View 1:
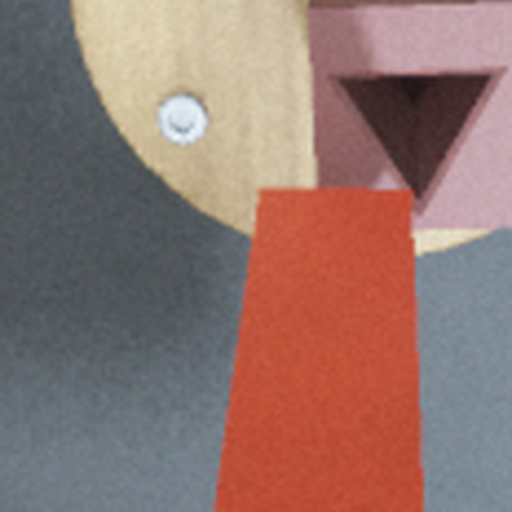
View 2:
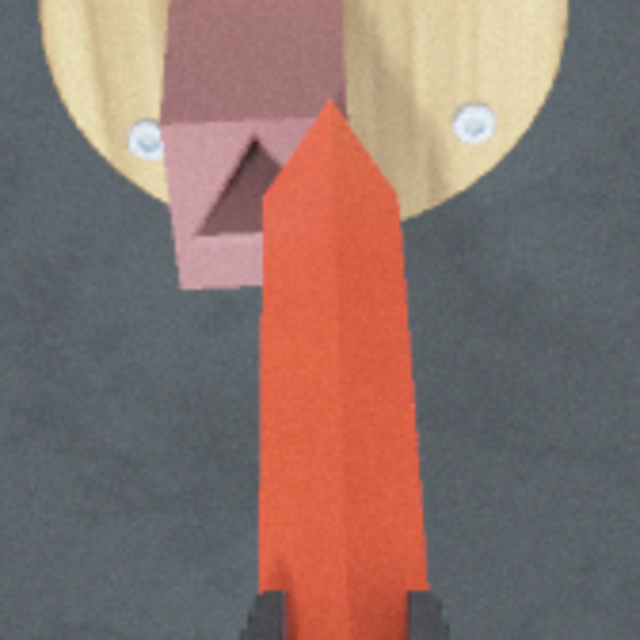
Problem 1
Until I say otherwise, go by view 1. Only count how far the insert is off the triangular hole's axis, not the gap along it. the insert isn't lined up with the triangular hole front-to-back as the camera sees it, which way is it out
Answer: back, away from the camera
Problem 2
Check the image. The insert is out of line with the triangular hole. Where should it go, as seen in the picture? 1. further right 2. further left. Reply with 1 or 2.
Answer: 1
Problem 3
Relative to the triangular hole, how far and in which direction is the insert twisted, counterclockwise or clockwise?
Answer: It's twisted 3° clockwise.
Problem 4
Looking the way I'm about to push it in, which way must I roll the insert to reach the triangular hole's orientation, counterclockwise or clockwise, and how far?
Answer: Counterclockwise, 3°.
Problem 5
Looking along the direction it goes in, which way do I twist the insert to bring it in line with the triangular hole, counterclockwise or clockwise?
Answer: Twist it 3° counterclockwise.
